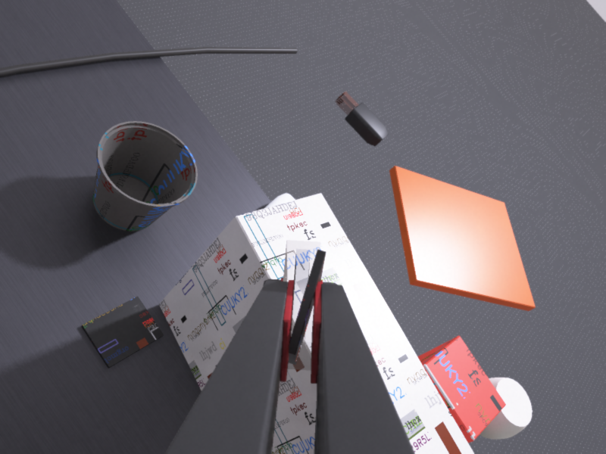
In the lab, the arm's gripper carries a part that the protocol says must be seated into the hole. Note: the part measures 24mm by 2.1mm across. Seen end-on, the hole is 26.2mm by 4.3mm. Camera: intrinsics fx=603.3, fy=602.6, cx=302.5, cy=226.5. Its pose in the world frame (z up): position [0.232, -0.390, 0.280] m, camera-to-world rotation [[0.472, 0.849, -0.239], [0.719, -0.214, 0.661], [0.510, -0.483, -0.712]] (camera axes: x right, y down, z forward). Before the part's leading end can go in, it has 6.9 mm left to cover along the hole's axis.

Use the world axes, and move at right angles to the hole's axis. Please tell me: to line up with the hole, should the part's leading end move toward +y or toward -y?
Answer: +y
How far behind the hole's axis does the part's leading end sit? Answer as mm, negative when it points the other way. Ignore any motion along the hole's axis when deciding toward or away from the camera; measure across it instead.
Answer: -12.9
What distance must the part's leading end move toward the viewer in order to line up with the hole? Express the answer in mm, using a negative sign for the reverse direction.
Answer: -12.9
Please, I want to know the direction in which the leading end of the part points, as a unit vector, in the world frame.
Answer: [0.01, 0.56, -0.83]
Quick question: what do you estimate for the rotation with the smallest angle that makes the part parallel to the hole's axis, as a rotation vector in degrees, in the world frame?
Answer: [-7, -11, -7]
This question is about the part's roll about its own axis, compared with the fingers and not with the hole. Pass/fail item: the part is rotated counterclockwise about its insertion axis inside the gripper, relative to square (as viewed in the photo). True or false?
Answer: False
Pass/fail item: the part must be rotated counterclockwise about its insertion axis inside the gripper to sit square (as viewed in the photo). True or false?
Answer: True
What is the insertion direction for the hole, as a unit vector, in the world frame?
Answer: [0.24, 0.45, -0.86]
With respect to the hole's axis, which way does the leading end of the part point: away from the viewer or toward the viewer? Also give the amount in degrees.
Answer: Away, 15°
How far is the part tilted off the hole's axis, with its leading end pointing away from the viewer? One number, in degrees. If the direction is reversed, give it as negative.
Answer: 15
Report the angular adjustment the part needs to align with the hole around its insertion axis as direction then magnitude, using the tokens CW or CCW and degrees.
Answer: CCW 13
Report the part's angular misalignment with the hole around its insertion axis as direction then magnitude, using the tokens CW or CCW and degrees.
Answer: CW 13
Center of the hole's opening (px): [300, 288]
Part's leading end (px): [304, 320]
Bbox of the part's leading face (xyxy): [288, 277, 321, 365]
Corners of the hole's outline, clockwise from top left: [295, 249], [310, 250], [305, 331], [289, 330]
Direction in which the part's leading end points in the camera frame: [-0.01, 0.29, 0.96]
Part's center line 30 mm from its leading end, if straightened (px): [306, 269]
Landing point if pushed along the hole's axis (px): [304, 330]
